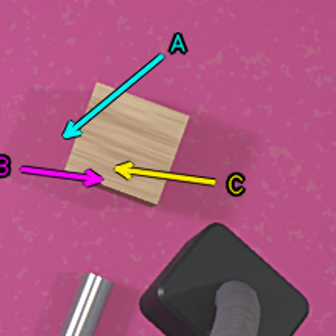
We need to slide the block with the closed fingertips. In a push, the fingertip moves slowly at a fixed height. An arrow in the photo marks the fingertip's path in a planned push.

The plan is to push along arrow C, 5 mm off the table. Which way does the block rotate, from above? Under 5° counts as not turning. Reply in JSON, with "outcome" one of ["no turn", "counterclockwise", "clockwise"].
{"outcome": "clockwise"}
